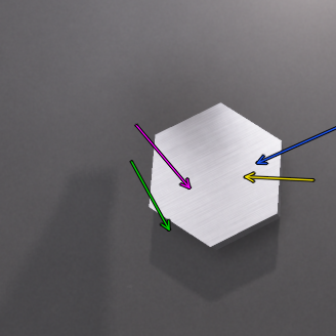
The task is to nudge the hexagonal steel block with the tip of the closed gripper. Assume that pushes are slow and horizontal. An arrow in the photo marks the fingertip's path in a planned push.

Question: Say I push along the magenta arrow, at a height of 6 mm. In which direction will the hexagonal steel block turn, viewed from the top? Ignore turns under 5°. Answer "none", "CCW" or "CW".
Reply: CCW
